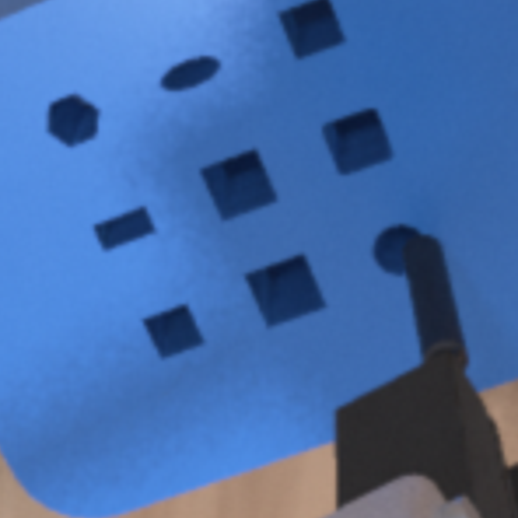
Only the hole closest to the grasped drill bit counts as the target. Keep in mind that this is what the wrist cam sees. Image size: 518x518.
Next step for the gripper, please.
Swing the grasped drill bit's tail end 3 degrees toward the camera, pivoting on its leading end. Move the grasped drill bit 0.0026 m left and 0.0007 m away from the camera. Then push it straight in.
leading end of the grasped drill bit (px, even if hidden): [422, 251]
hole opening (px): [400, 250]
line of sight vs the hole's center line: 24 degrees
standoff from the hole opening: 0.0029 m
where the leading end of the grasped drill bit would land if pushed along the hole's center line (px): [420, 241]
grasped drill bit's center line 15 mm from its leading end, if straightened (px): [431, 304]
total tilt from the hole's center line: 3 degrees
